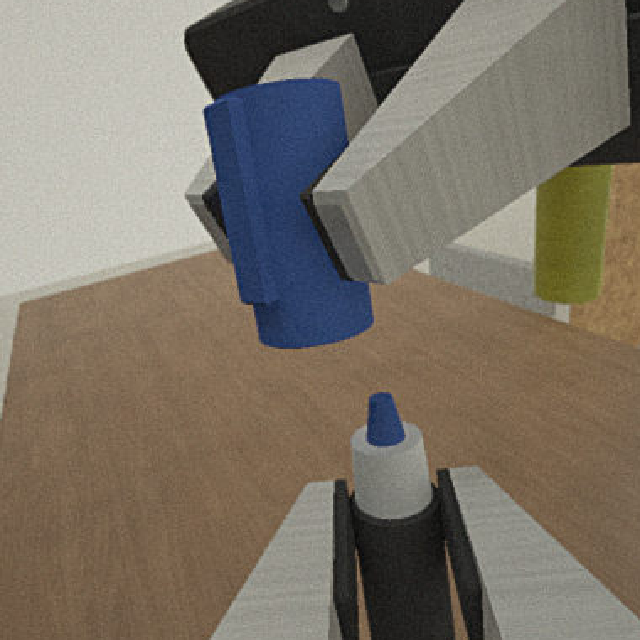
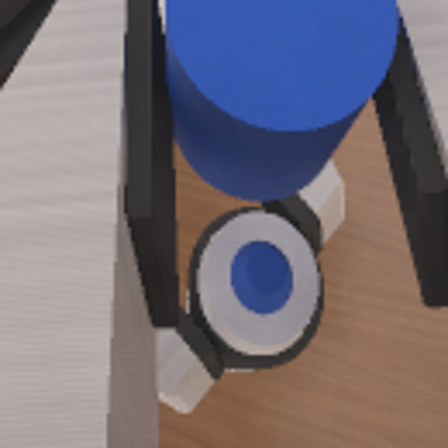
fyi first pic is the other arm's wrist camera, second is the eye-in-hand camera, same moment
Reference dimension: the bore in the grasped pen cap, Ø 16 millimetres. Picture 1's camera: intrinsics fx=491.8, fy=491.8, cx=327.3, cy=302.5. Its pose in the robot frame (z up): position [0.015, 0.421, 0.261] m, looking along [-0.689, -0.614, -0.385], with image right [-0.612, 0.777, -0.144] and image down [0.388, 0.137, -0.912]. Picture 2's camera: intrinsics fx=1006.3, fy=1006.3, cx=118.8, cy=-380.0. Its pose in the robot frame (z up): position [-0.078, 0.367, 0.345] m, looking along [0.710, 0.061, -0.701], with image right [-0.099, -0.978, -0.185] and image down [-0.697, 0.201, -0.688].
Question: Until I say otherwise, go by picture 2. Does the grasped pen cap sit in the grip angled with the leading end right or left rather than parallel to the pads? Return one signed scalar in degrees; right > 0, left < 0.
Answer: -6
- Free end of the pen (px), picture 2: x=266, y=271
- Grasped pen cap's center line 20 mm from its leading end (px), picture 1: x=296, y=207
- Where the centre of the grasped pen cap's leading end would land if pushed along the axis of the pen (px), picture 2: x=245, y=135
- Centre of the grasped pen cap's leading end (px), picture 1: x=316, y=330
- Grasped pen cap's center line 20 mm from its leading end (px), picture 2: x=265, y=57

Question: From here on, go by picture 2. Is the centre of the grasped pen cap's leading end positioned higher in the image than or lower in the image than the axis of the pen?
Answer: Higher

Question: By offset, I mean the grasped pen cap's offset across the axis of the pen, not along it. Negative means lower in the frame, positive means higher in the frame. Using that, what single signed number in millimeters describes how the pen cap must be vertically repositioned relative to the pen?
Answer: -14 mm

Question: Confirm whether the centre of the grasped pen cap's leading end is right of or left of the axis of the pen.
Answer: Left

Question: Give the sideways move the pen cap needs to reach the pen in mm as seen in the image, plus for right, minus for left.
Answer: +1 mm
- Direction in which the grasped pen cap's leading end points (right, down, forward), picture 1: [0.16, 0.97, 0.21]
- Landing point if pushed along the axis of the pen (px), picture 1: x=332, y=429
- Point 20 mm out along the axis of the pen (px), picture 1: x=367, y=296
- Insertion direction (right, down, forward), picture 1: [0.15, 0.97, 0.21]
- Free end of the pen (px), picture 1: x=380, y=397

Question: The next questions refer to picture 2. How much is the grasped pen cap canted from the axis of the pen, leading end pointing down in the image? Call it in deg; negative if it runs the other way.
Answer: 0

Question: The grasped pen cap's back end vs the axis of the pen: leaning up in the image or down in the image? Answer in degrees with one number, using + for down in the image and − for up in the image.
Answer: 0
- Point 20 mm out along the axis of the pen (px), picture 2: x=279, y=254
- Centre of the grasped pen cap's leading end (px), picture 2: x=253, y=104
